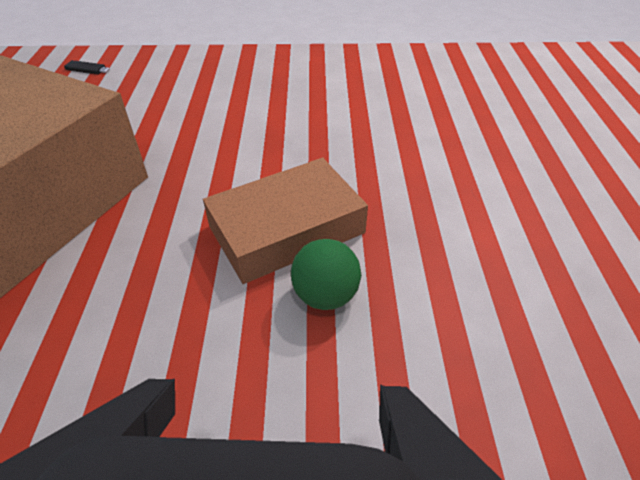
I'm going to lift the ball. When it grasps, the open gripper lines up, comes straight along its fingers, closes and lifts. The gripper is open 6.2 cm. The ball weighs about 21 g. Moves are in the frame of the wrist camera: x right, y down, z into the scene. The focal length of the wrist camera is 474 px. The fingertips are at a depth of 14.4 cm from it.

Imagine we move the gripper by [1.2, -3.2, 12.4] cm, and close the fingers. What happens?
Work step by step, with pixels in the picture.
Open fingertips: [262, 266] and [372, 269]
Their height above the table: 2.6 cm
Way in: clear.
The fingers overlap it by 1.7 cm from their tips.
Width at the pads: 3.9 cm
Once gripped, the pads press on it about 20° from head-on.
Weight: about 21 g
Center of mass: [326, 274]
The pads can hold that.
Answer: It's held firmly, and lifts cleanly.

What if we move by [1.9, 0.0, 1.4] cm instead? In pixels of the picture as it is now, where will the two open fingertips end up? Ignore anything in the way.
[244, 382] and [431, 388]

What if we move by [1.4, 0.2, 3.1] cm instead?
[239, 373] and [407, 378]

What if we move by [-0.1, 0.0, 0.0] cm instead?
[173, 396] and [377, 402]

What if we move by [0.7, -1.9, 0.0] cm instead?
[197, 334] and [401, 340]

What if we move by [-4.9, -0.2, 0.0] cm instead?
[15, 390] and [217, 396]

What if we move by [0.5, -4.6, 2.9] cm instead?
[212, 244] and [382, 248]

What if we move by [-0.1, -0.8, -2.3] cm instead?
[142, 393] and [385, 401]
